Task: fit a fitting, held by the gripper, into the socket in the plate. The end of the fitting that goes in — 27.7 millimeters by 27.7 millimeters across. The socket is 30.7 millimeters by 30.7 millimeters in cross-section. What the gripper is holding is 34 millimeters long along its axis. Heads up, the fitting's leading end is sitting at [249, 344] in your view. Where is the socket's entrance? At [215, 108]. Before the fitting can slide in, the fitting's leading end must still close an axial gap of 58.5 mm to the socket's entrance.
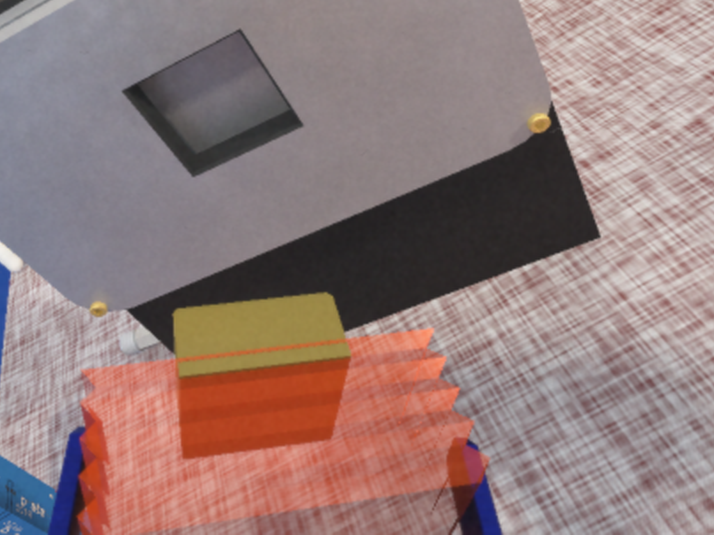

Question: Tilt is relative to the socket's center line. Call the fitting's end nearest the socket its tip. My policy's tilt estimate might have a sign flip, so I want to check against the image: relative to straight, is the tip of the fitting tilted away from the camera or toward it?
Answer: The tip is tilted toward the camera.
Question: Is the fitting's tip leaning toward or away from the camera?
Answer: It's leaning toward the camera.
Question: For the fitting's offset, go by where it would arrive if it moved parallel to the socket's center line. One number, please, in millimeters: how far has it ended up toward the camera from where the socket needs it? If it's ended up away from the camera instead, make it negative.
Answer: -11.4 mm
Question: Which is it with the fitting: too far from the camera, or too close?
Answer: Too far from the camera, 11.4 mm.
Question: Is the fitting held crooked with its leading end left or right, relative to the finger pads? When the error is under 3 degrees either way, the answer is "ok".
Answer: left
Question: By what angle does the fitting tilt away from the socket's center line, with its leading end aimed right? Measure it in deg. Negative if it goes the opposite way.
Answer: -6
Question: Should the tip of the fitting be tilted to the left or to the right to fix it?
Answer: The tip should be tilted to the right.
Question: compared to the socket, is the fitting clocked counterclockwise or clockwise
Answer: clockwise
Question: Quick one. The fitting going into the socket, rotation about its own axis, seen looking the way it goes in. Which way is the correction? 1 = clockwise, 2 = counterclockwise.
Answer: 2
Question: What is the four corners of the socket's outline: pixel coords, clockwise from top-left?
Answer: [126, 91], [239, 33], [299, 125], [194, 174]
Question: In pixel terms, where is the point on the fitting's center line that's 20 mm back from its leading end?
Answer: [269, 452]
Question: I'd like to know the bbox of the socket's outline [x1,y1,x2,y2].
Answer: [126, 33, 299, 174]
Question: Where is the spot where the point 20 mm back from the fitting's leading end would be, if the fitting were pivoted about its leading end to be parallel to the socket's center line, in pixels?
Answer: [257, 450]
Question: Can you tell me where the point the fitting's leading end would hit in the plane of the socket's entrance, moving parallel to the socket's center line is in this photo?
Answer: [233, 144]
